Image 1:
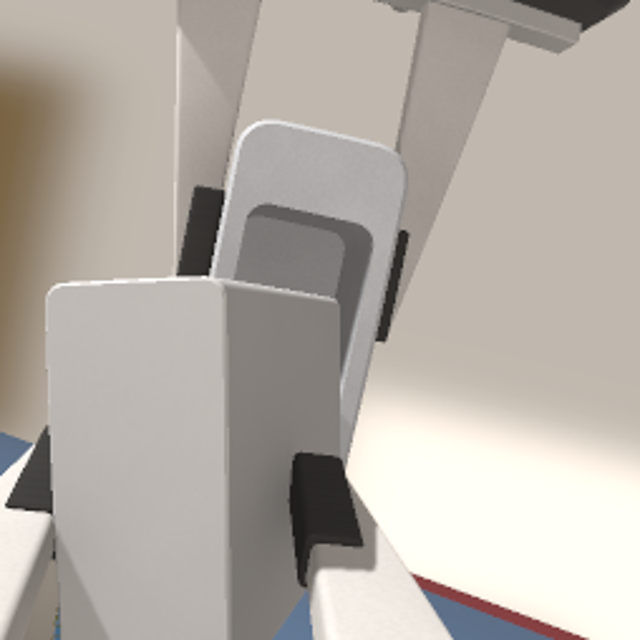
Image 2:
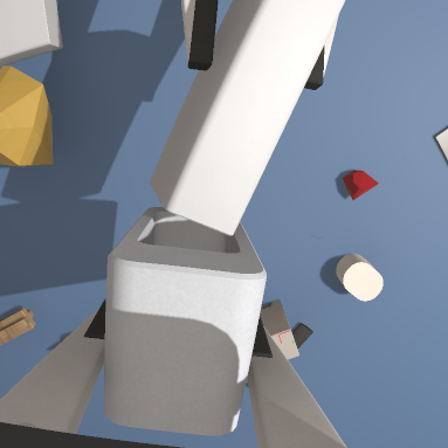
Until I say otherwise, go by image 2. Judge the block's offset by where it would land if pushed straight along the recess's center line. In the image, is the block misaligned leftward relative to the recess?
Yes
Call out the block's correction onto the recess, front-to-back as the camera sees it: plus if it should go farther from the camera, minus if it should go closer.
-15.9 mm
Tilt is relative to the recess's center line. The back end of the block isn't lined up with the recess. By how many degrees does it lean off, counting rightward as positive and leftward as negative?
+17°
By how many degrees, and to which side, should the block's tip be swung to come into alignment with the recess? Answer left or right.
17 degrees, right
